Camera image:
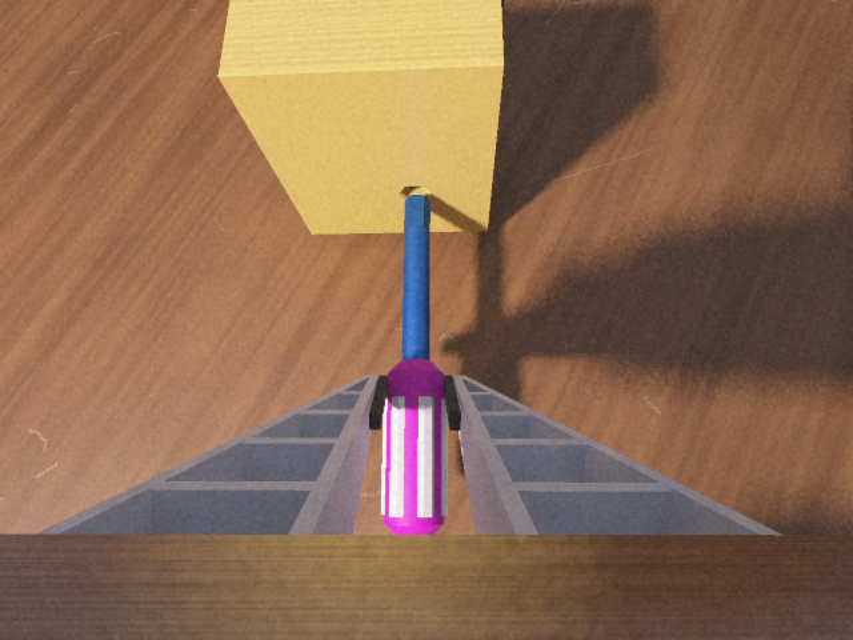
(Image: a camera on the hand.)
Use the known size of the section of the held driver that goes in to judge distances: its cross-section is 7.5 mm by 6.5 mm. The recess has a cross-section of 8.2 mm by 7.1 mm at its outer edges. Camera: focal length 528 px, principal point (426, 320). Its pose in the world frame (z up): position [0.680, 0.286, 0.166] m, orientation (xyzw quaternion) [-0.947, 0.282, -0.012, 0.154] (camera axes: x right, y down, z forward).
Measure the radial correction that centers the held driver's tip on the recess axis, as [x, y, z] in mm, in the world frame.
[-0.6, 0.4, 0.4]

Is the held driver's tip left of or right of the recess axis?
Right

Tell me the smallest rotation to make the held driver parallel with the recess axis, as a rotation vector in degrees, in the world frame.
[-2, 1, 0]

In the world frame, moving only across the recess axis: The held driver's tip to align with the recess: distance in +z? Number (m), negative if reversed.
0.0004

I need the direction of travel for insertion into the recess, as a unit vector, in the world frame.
[0.55, 0.84, 0.00]

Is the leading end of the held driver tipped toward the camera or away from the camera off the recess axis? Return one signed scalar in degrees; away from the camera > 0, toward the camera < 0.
-2

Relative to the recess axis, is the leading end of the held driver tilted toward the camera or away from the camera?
Toward
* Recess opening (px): (414, 193)
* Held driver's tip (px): (417, 199)
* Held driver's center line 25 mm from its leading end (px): (416, 280)
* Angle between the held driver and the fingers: 65°
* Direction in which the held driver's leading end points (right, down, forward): [0.00, -0.96, 0.26]
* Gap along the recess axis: 0.0017 m
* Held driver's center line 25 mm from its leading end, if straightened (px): (415, 279)
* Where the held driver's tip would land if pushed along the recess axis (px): (417, 194)
